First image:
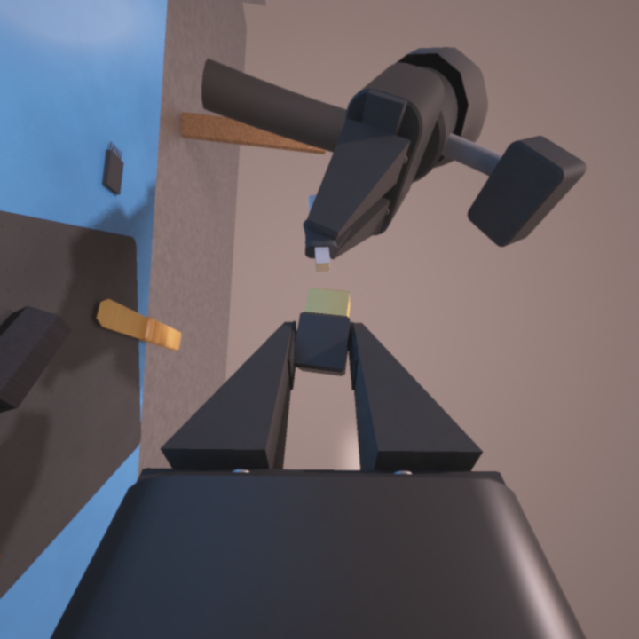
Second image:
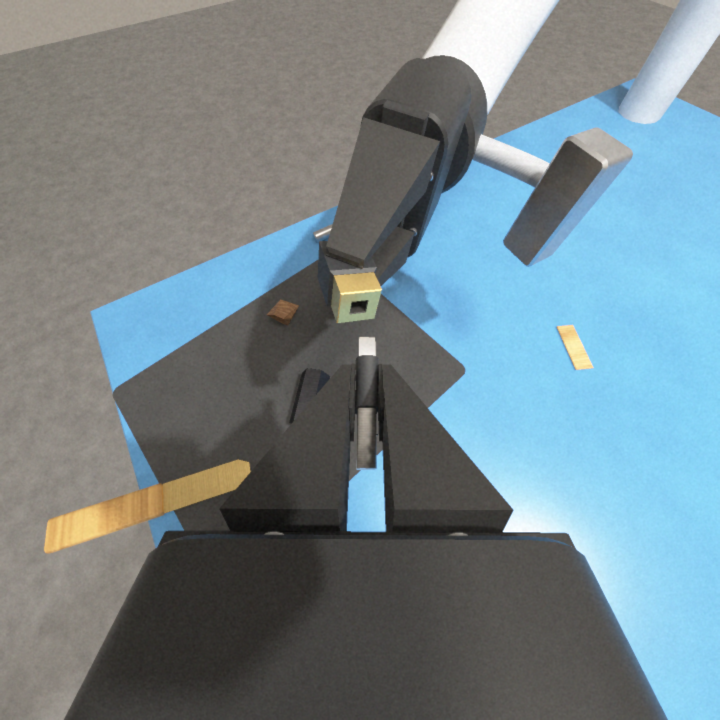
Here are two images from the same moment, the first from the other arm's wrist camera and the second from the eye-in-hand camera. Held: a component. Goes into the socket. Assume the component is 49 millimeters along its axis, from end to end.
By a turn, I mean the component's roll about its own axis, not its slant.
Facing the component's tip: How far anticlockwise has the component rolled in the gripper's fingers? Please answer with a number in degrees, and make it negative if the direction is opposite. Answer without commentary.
+4
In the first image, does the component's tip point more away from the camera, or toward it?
Toward
